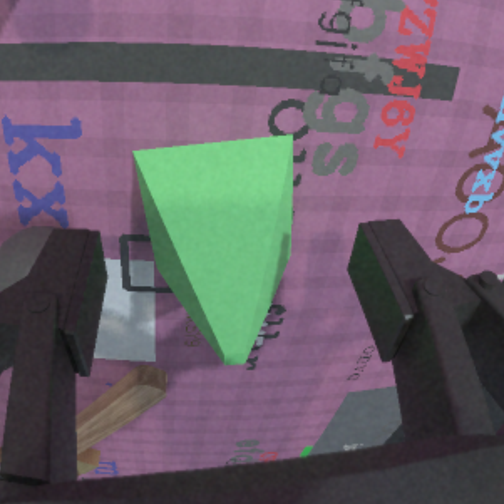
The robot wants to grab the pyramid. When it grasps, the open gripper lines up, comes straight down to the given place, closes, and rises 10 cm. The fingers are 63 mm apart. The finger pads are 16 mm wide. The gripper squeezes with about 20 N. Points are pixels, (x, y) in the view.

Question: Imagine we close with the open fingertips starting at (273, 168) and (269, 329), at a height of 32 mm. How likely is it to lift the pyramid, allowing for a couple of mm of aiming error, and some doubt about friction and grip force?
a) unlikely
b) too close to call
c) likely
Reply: c
